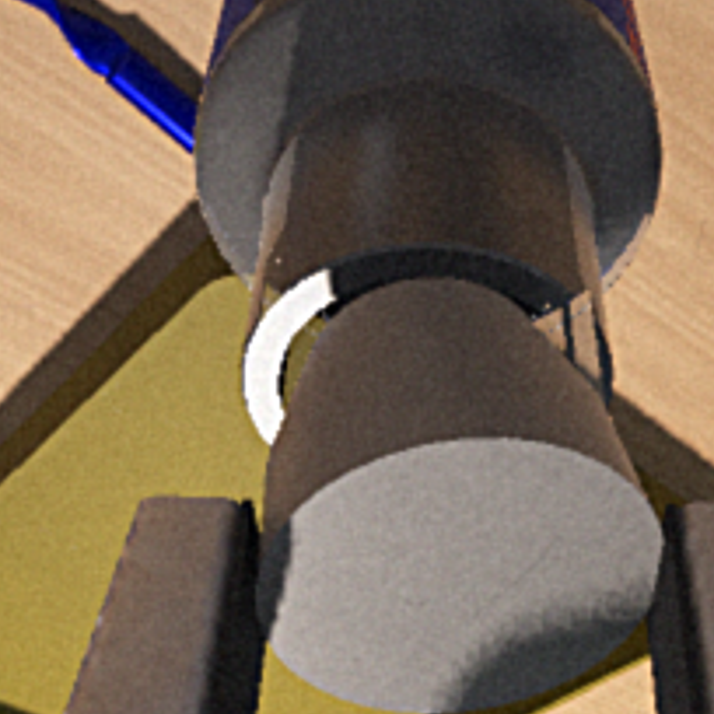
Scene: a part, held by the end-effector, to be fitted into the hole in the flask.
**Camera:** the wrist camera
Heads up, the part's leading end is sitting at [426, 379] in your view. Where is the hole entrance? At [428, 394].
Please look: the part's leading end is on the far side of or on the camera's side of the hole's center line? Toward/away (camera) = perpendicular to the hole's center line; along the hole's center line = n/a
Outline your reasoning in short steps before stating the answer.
Leading end at [426, 379], hole at [428, 394]
Gap along the axis ≈ 5.4 mm
Pushed straight in, it lands at [426, 337]
Its miss has a component of 56.8 px towards the camera
Scale that way ≈ 7.78 px/mm
Offset = 56.8 / 7.78 = 7.3 mm
Answer: Camera's side

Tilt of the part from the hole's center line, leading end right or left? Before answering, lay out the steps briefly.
Leading end at [426, 379]
20 mm back along its center line: [455, 544]
If it were straight, that would be at [424, 561]
The difference has a component of 30.0 px right
At about 13.11 px/mm, that's 30.0 / 13.11 = 2.3 mm
Its tail end leans asin(2.3 / 20) = 7° that way, so its leading end points left
Answer: Left
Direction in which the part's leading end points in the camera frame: [-0.14, -0.68, 0.72]
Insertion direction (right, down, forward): [-0.02, -0.76, 0.66]
